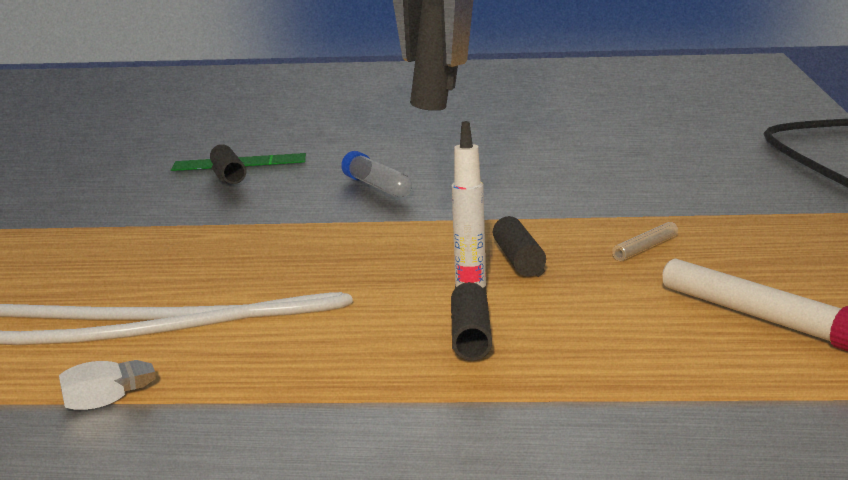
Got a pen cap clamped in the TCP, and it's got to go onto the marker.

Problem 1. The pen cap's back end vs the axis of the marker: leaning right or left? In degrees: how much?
Right, 9.6°
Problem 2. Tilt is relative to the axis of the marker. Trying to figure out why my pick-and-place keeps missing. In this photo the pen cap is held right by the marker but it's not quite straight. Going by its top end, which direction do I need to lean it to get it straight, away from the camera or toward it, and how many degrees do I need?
Away from the camera, 3.7°
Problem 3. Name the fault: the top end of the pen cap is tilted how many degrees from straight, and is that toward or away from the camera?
3.7 degrees toward the camera
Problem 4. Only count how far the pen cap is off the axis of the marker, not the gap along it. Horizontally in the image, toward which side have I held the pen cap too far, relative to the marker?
The left.
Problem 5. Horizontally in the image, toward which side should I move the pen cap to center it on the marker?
The right.
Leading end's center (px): [428, 105]
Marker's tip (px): [465, 122]
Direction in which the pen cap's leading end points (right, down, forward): [-0.12, 0.91, 0.40]
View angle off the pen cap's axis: 73.9°
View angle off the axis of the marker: 76.5°
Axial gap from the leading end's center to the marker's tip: 7.6 mm
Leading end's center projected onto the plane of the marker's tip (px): [428, 123]
